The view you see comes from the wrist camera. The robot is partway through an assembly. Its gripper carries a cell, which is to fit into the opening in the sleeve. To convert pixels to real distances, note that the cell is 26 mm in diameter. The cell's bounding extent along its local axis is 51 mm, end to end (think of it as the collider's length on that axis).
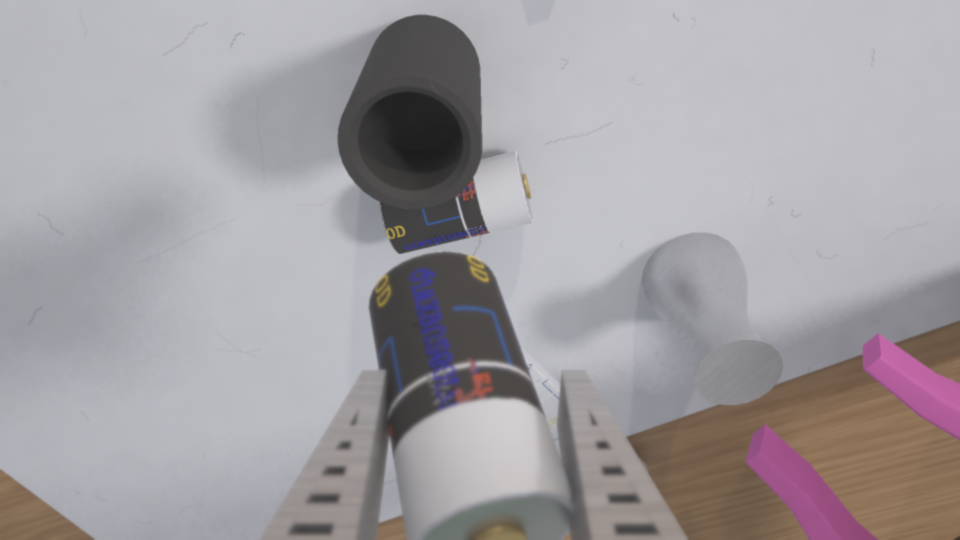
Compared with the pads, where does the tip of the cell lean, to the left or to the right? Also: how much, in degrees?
13.0 degrees left

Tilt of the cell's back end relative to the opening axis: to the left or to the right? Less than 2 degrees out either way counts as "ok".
right

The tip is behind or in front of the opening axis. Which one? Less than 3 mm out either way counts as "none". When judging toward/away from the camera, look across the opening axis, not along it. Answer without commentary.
behind

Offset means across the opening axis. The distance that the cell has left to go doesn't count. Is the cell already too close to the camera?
No

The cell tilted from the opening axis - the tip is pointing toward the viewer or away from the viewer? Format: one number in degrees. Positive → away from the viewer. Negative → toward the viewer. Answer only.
-9.1

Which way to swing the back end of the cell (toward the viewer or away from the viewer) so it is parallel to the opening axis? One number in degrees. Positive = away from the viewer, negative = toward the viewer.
-9.1
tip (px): (433, 298)
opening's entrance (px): (410, 146)
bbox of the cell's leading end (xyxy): [368, 249, 496, 341]
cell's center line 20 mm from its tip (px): (454, 378)
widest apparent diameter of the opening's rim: 107 px
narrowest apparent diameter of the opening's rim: 98 px
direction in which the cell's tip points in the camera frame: [-0.22, -0.69, 0.69]
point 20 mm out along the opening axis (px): (403, 179)
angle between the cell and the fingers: 17.2 degrees
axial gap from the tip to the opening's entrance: 58.3 mm
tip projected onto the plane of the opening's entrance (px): (444, 172)
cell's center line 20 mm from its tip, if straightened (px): (428, 365)
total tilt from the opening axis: 17.2 degrees
